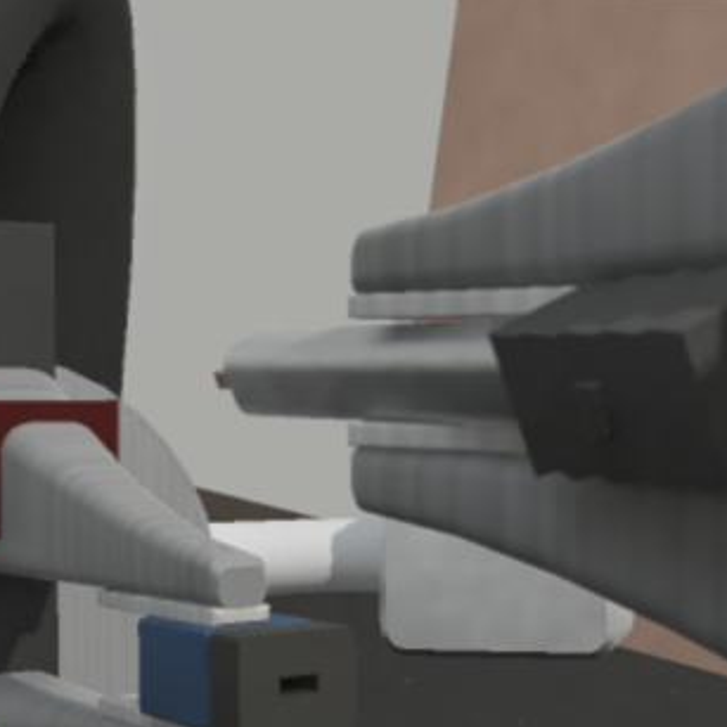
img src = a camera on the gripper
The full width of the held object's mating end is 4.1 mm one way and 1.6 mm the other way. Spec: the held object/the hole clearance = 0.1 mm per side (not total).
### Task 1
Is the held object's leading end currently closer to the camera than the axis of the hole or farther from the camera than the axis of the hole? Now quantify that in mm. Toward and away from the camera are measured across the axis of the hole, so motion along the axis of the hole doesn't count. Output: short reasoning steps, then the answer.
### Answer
Tip at (233, 372), hole at (299, 685)
Gap along the axis ≈ 7.7 mm
Pushed straight in, it lands at (195, 374)
Its miss has a component of 134.5 px closer to the camera
Scale that way ≈ 9.48 px/mm
Offset = 134.5 / 9.48 = 14.2 mm
Final answer: 14.2 mm closer

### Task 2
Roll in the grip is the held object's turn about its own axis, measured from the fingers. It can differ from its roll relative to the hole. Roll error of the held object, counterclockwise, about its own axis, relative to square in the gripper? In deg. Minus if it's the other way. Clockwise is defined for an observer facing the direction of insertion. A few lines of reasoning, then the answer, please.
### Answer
Across its tip, its midline runs from (230, 363) to (236, 380)
Square in the fingers, that would run from (233, 363) to (233, 381)
So it's rolled about 23° counterclockwise
Final answer: 23

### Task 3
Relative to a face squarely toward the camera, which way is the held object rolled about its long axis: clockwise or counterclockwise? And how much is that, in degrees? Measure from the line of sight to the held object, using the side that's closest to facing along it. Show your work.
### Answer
Across its tip, its midline runs from (230, 363) to (236, 380)
Square to the camera, that would run from (233, 363) to (233, 381)
So it's rolled about 23° counterclockwise
Final answer: 23° counterclockwise

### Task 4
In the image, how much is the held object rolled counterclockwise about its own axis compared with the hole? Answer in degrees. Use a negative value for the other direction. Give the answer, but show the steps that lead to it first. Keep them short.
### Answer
Across its tip, its midline runs from (230, 363) to (236, 380)
Matched to the hole, that would run from (233, 363) to (233, 381)
So it's rolled about 23° counterclockwise
Final answer: 23

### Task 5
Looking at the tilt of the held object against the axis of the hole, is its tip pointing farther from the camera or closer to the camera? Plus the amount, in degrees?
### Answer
1° closer
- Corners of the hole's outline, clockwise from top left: (278, 677), (318, 673), (319, 692), (279, 696)
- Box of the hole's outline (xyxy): [278, 673, 319, 696]
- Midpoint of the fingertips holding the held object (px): (373, 370)
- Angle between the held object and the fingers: 13°
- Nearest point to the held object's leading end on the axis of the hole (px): (340, 694)
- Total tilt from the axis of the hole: 2°
